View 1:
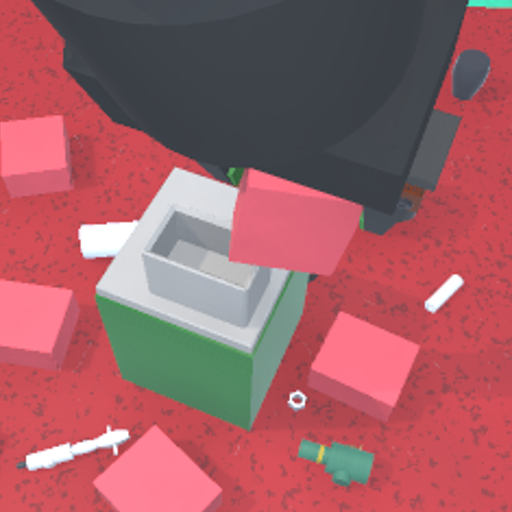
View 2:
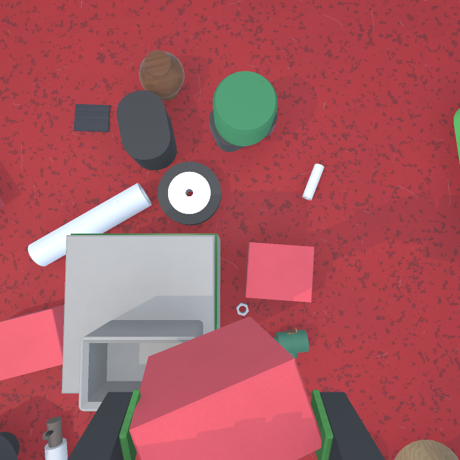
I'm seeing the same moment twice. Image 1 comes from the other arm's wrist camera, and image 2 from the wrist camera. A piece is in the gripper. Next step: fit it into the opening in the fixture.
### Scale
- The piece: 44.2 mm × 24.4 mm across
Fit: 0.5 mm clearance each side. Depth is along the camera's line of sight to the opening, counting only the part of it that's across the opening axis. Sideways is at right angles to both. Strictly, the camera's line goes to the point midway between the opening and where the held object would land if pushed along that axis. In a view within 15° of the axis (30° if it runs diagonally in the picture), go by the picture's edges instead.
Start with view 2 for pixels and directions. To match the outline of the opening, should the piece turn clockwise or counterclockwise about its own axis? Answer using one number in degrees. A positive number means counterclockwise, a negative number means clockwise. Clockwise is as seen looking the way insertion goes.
-19
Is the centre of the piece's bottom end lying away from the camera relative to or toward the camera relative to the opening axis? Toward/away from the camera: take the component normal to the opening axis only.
toward
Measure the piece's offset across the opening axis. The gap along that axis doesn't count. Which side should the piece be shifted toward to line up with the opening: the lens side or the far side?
the far side
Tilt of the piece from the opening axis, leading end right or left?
left
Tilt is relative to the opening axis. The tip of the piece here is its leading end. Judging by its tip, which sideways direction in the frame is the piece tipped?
Left
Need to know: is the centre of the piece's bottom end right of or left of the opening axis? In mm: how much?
right, 26.0 mm
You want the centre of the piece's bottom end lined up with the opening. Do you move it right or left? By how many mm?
left, 26.0 mm
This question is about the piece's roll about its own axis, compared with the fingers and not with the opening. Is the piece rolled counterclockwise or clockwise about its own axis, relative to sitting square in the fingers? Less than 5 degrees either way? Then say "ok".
counterclockwise
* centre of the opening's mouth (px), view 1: [207, 244]
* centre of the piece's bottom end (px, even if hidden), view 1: [281, 245]
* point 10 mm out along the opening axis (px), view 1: [206, 230]
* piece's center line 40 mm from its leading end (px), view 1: [302, 189]
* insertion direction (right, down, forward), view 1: [-0.03, 0.52, 0.85]
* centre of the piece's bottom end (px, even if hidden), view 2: [210, 363]
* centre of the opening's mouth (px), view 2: [138, 374]
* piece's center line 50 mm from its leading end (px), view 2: [230, 433]
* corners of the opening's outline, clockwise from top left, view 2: [87, 344], [190, 344], [189, 404], [85, 404]
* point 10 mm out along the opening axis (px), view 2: [131, 383]
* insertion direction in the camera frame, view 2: [0.00, 0.06, 1.00]
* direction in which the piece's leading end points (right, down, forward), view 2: [-0.15, 0.05, 0.99]
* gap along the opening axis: 7.7 mm
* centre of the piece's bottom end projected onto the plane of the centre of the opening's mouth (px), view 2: [210, 356]
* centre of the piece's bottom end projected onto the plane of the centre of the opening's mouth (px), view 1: [280, 255]
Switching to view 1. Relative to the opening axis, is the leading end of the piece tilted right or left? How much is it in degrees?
left, 8 degrees
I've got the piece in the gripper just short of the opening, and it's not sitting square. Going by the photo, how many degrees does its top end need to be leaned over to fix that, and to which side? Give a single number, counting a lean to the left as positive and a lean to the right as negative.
8°
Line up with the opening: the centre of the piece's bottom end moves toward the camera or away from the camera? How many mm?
away, 5.5 mm
